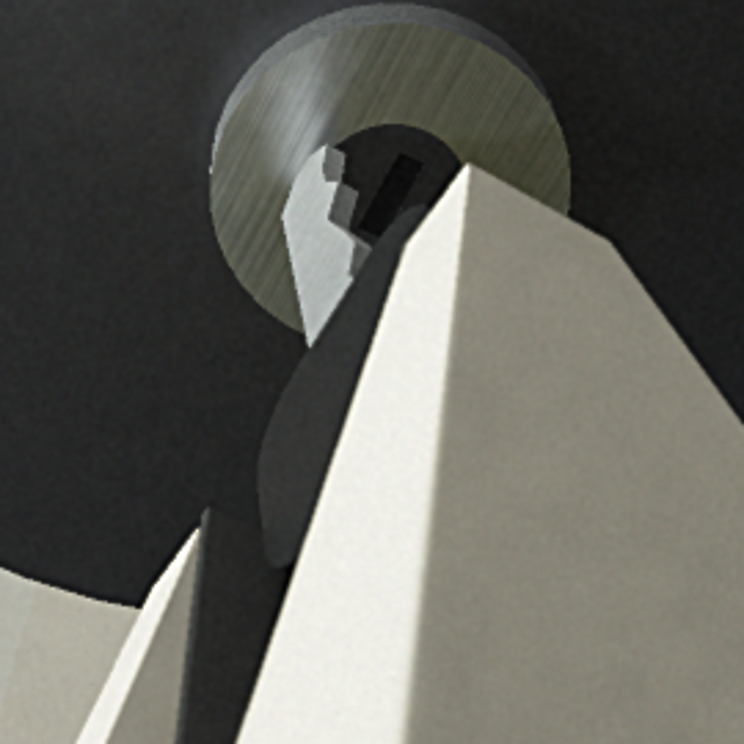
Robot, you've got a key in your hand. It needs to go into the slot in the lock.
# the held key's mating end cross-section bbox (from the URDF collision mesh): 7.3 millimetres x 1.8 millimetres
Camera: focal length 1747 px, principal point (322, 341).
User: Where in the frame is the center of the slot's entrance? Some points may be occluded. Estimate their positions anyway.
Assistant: (390, 195)
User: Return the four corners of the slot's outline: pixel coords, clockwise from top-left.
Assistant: (399, 151), (425, 163), (382, 238), (357, 227)
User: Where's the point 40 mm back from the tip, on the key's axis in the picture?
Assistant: (362, 370)
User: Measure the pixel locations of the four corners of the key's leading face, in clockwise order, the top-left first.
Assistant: (308, 157), (326, 167), (313, 189), (295, 179)
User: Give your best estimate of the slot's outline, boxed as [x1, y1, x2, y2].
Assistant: [357, 151, 425, 238]
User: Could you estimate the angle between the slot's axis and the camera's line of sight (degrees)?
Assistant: 25.3 degrees
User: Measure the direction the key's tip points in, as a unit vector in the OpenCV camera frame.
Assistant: [-0.09, -0.40, 0.91]
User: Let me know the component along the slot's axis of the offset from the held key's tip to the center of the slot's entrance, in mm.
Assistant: 0.3 mm
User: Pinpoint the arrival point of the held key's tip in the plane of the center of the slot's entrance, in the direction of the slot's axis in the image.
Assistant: (310, 172)
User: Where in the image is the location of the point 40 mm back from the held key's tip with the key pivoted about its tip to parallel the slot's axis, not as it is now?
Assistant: (322, 428)
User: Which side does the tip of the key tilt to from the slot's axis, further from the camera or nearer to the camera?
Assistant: Further
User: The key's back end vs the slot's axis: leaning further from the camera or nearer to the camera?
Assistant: Nearer
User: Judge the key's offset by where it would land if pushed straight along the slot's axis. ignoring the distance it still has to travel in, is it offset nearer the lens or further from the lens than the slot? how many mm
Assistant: nearer the lens, 2.9 mm
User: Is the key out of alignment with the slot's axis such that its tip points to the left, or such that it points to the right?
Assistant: Left
